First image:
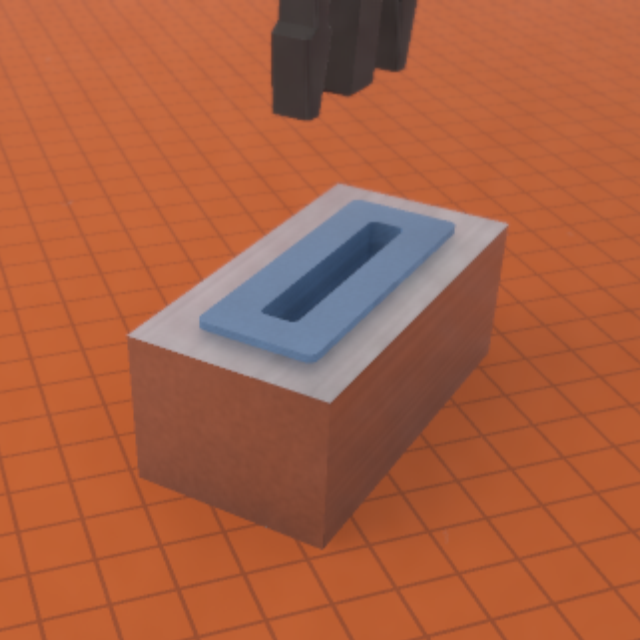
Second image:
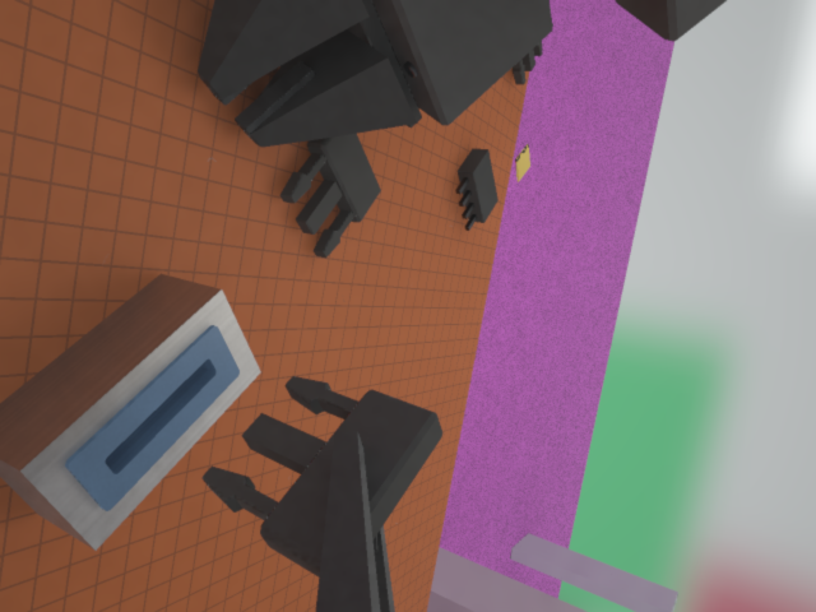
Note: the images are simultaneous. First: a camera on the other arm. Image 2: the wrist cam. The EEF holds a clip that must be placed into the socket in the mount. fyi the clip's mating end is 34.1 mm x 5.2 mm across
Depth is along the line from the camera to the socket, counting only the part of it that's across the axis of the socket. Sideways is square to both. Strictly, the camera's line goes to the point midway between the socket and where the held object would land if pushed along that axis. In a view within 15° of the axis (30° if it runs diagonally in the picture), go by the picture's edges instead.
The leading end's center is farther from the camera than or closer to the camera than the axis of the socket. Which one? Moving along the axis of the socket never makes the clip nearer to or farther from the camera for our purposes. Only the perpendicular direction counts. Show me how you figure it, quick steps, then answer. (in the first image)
The first image: leading end at [343, 88], socket at [336, 267]
The second image: leading end at [254, 430], socket at [165, 413]
Let g be the gap along the axis, d the offset away from the first image's camera, and s the offset to the right in the first image
s ≈ -0.3 mm
In the first image it looks 22.5 mm out along the axis: 0.89 g + 0.45 d = 22.5
In the second image it looks -4.1 mm across the axis (down is positive): 1.0 d + 0.03 s = -4.1
Solving: g = 27.3 mm, d = -4.1 mm
So: closer

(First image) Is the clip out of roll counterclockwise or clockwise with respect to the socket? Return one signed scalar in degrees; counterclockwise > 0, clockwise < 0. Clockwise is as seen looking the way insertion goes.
3

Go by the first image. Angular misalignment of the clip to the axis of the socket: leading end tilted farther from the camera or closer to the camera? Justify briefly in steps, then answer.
Leading end at [343, 88]
10 mm back along its center line: [351, 5]
If it were straight, that would be at [347, 6]
The difference has a component of 1.0 px farther from the camera
At about 2.16 px/mm, that's 1.0 / 2.16 = 0.5 mm
Its rear end leans asin(0.5 / 10) = 3° that way, so its leading end points closer to the camera
So: closer

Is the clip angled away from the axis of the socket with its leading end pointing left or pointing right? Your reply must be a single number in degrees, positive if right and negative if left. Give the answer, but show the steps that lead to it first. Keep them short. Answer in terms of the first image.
Leading end at [343, 88]
10 mm back along its center line: [351, 5]
If it were straight, that would be at [347, 6]
The difference has a component of 4.2 px right
At about 8.15 px/mm, that's 4.2 / 8.15 = 0.5 mm
Its rear end leans asin(0.5 / 10) = 3° that way, so its leading end points left
So: -3

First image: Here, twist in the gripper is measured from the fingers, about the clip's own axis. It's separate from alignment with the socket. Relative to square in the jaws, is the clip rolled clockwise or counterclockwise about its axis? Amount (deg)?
counterclockwise, 3°
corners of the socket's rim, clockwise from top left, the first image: [258, 312], [372, 220], [405, 228], [295, 323]
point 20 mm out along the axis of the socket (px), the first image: [343, 133]
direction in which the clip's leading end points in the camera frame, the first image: [-0.06, 0.81, 0.58]
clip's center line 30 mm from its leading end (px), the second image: [356, 478]
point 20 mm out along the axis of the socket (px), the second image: [222, 437]
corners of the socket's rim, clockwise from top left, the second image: [103, 460], [209, 357], [217, 373], [115, 476]
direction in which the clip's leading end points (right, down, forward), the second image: [-0.81, -0.22, 0.54]
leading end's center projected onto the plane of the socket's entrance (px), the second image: [173, 398]
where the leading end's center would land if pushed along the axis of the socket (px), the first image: [333, 280]

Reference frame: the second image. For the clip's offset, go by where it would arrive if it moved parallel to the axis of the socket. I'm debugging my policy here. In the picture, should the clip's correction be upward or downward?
Downward
